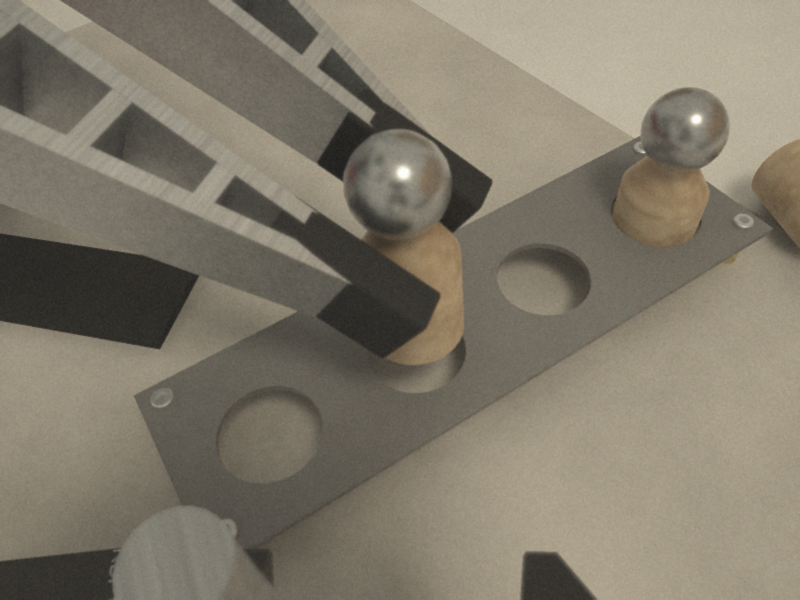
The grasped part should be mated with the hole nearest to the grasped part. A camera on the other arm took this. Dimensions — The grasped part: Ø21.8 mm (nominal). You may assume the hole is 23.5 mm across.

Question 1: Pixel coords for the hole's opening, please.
(416, 349)

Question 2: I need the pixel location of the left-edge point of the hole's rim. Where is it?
(366, 352)

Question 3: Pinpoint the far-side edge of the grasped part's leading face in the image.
(413, 292)

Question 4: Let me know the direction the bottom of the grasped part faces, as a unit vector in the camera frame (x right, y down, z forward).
[0.10, 0.65, 0.75]

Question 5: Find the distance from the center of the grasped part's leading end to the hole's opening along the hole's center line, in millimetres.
9

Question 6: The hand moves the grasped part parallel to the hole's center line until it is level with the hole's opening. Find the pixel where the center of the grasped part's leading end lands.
(417, 348)

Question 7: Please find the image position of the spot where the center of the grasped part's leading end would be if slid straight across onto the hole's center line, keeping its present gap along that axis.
(414, 328)

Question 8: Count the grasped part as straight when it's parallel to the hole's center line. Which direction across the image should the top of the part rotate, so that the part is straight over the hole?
Right

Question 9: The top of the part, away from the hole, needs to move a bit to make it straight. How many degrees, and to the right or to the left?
2.3° to the right

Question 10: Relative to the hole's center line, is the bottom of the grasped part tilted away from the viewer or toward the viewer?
toward

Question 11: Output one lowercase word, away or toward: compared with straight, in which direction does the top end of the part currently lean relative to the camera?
away
